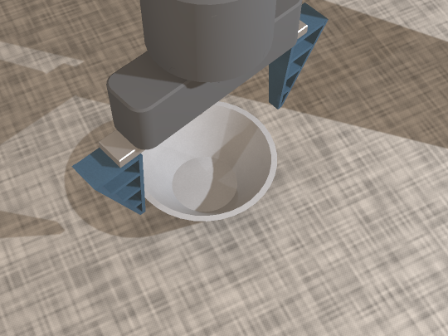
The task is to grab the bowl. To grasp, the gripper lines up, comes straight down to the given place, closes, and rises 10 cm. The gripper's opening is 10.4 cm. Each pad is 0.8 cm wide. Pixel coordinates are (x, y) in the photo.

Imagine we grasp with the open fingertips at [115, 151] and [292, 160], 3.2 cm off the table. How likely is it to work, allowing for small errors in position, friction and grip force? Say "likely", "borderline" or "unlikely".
borderline
